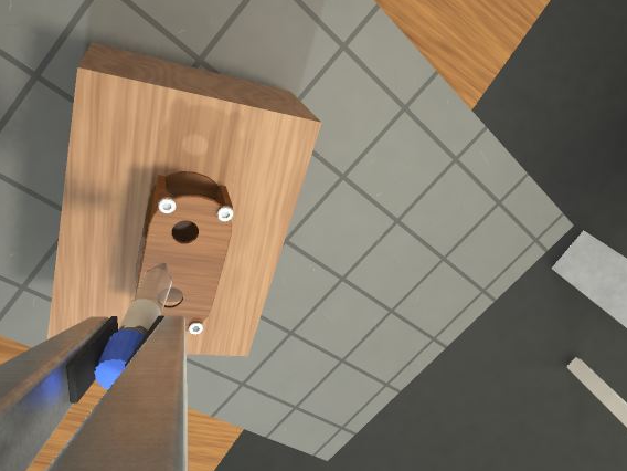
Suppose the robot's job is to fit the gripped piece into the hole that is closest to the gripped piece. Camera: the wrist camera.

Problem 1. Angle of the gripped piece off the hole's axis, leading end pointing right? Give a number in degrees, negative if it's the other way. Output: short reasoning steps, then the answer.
Leading end at (163, 265)
50 mm back along its center line: (124, 361)
If it were straight, that would be at (168, 358)
The difference has a component of 44.5 px left
At about 3.56 px/mm, that's 44.5 / 3.56 = 12.5 mm
Its rear end leans asin(12.5 / 50) = 14° that way, so its leading end points right
=> 14
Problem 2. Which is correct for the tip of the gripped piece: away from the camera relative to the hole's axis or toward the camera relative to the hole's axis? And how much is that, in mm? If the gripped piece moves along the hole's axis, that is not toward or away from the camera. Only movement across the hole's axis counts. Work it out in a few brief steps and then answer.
Leading end at (163, 265), hole at (185, 232)
Gap along the axis ≈ 22.0 mm
Pushed straight in, it lands at (162, 236)
Its miss has a component of 2.3 px away from the camera
Scale that way ≈ 2.05 px/mm
Offset = 2.3 / 2.05 = 1.1 mm
=> Away, 1.1 mm
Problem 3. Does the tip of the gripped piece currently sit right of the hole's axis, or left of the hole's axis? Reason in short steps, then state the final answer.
Leading end at (163, 265), hole at (185, 232)
Gap along the axis ≈ 22.0 mm
Pushed straight in, it lands at (162, 236)
Its miss has a component of 23.5 px left
Scale that way ≈ 2.43 px/mm
Offset = 23.5 / 2.43 = 9.7 mm
=> Left
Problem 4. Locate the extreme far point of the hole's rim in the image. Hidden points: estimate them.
(186, 243)
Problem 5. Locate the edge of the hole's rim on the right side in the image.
(198, 231)
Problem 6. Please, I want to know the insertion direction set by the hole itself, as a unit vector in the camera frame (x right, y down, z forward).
[-0.26, -0.45, 0.85]
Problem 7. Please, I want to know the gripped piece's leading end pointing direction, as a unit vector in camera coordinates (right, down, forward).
[-0.01, -0.46, 0.89]
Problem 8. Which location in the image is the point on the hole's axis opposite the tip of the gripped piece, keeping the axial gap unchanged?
(189, 260)
